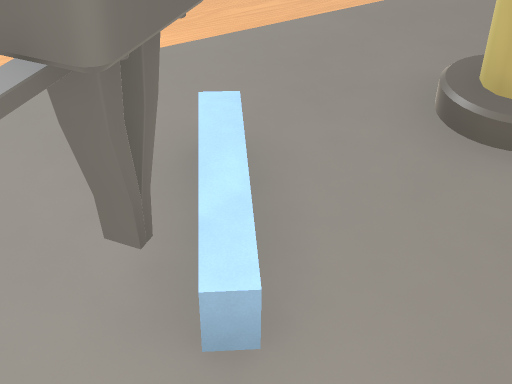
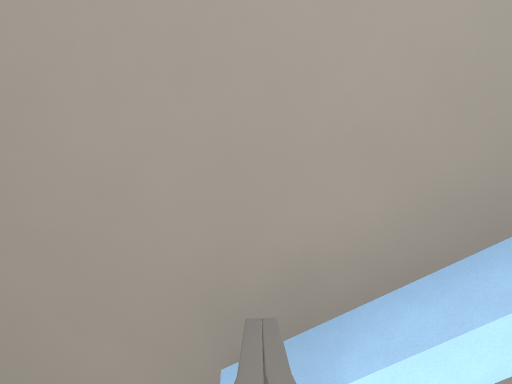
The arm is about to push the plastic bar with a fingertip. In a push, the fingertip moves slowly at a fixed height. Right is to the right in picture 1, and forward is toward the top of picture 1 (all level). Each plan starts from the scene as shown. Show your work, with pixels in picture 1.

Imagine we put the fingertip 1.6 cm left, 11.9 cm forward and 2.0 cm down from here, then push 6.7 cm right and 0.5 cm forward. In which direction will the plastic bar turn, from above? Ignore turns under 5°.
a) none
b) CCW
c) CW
Center of mass: (224, 198)
Path: (136, 125) to (258, 122)
Looking along the push, its line passes 7.5 cm left of the center of mass.
Pushing on the left turns it clockwise.
Answer: c

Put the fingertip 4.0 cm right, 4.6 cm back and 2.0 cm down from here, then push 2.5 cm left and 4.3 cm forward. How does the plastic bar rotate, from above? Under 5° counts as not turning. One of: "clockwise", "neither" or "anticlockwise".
Center of mass: (224, 198)
Path: (229, 368) to (171, 282)
Looking along the push, its line passes 4.2 cm left of the center of mass.
Pushing on the left turns it clockwise.
Answer: clockwise

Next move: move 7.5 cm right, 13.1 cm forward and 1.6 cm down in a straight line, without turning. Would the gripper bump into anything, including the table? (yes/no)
Path of the gripper's tip: (128, 236) to (301, 110)
Height above the table: 3.2 cm to 1.6 cm
After 3.3 cm, a finger hits the plastic bar at (199, 193).
Answer: yes

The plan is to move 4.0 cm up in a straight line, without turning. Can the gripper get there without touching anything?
Path of the gripper's tip: (128, 236) to (116, 148)
Height above the table: 3.2 cm to 7.2 cm
Nothing is in the way.
Answer: Yes

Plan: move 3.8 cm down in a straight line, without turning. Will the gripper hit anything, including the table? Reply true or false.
Path of the gripper's tip: (128, 236) to (138, 306)
Height above the table: 3.2 cm to -0.6 cm
After 3.2 cm, a finger hits the table at (120, 290).
Answer: true

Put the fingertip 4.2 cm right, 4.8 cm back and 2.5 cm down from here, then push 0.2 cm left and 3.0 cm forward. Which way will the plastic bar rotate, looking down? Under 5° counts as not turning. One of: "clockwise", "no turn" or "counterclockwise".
Center of mass: (224, 198)
Path: (233, 379) to (230, 316)
The line of the push goes through the center of mass.
That leaves almost no lever to turn it.
Answer: no turn

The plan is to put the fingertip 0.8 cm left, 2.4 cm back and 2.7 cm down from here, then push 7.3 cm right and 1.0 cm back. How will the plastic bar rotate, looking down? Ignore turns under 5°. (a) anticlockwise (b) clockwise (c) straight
Center of mass: (224, 198)
Path: (104, 331) to (296, 354)
Looking along the push, its line passes 7.6 cm right of the center of mass.
Pushing on the right turns it counterclockwise.
Answer: a

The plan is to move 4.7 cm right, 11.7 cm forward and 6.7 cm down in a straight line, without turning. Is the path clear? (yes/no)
Path of the gripper's tip: (128, 236) to (251, 196)
Height above the table: 3.2 cm to -3.5 cm
After 4.5 cm, a finger hits the plastic bar at (199, 180).
Answer: no
